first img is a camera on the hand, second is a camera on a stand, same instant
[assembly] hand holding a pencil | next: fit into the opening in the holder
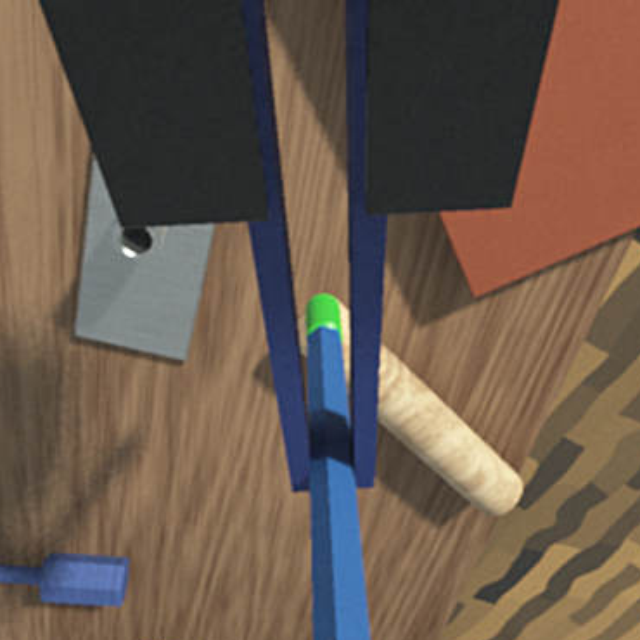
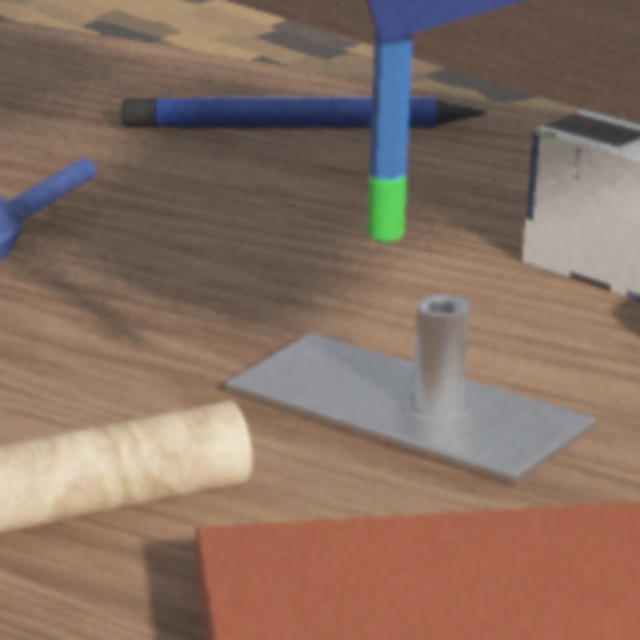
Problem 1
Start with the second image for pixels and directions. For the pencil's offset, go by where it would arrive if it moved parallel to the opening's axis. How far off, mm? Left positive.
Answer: 13.2 mm
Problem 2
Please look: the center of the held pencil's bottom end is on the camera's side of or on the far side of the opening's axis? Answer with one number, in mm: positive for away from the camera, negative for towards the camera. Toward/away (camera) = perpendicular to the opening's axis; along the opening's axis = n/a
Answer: -42.7
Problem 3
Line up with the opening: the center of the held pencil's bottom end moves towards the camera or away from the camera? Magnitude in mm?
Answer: 42.7 mm away
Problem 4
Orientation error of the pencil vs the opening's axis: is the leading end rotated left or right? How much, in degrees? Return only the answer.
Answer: 0°
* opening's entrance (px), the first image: [136, 240]
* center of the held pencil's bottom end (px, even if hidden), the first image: [322, 307]
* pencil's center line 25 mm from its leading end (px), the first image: [326, 373]
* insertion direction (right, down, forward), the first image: [-0.05, -0.60, 0.80]
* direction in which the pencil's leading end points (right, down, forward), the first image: [-0.05, -0.60, 0.80]
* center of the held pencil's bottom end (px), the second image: [384, 237]
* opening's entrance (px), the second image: [443, 305]
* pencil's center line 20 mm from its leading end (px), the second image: [388, 142]
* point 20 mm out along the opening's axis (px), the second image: [447, 222]
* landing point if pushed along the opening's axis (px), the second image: [378, 387]
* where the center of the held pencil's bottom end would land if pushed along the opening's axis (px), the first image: [318, 241]
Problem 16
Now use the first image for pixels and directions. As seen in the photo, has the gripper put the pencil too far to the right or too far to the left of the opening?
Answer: It has put it too far to the right.
